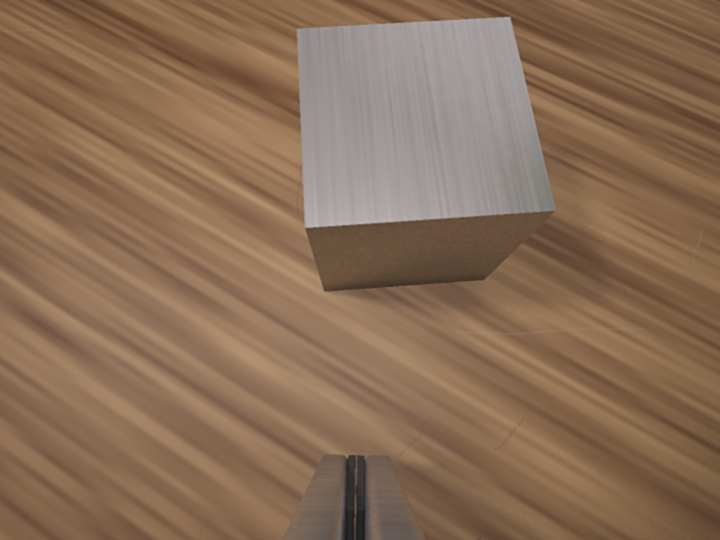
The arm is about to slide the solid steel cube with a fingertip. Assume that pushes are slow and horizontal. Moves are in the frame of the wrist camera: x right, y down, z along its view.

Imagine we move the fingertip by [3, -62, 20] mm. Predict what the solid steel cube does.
It slides, and turns clockwise by about 10° (seen from above).

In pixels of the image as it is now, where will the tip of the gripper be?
[368, 222]

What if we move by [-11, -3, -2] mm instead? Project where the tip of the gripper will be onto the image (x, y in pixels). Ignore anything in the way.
[309, 459]

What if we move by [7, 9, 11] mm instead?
[382, 482]

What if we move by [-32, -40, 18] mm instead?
[245, 298]

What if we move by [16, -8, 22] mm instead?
[411, 406]
